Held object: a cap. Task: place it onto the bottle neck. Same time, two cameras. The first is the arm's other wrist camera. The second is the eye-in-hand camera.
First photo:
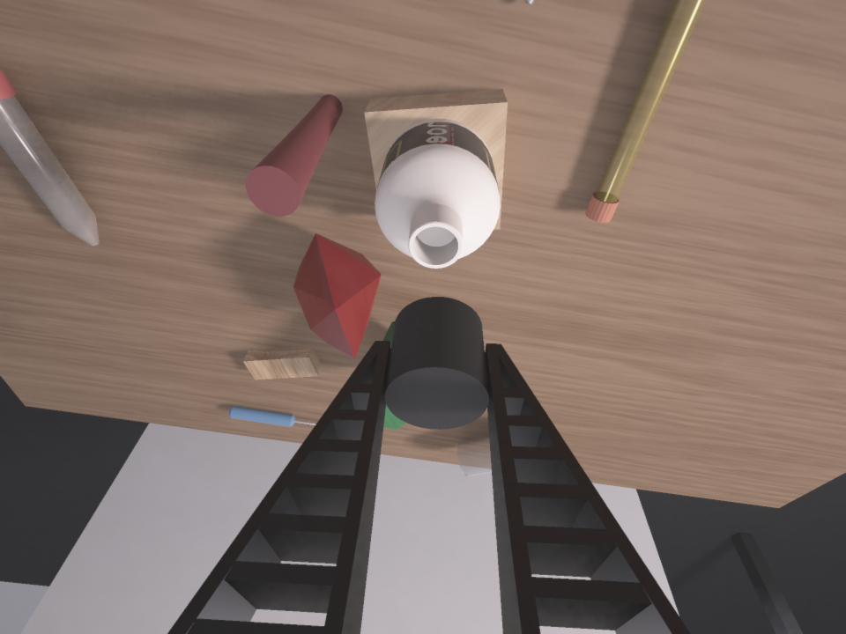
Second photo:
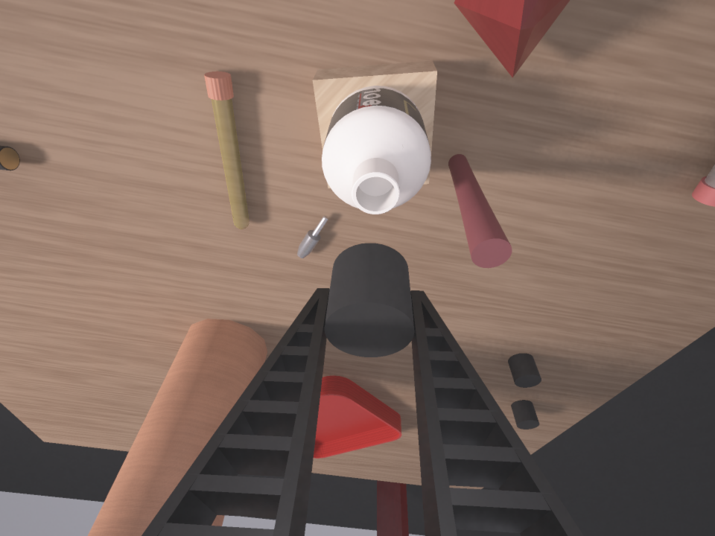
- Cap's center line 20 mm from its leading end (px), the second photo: [369, 323]
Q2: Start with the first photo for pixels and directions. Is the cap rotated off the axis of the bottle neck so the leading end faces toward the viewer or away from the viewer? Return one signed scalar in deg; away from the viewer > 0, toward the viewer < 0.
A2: 0.0
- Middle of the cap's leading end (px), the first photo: [438, 329]
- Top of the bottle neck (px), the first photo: [435, 246]
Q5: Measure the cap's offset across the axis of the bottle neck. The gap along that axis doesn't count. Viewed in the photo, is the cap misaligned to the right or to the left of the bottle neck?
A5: Right
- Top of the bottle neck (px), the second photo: [375, 194]
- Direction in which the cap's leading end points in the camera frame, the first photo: [0.05, -0.67, 0.74]
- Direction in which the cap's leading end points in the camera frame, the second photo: [0.05, -0.67, 0.74]
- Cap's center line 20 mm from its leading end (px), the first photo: [436, 390]
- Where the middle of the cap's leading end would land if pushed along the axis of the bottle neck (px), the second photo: [371, 198]
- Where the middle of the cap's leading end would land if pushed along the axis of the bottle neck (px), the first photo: [439, 242]
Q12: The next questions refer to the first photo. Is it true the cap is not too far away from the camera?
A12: Yes
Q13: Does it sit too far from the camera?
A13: No.
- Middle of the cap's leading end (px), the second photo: [370, 271]
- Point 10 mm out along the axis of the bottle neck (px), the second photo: [375, 208]
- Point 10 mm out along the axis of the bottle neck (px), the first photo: [435, 263]
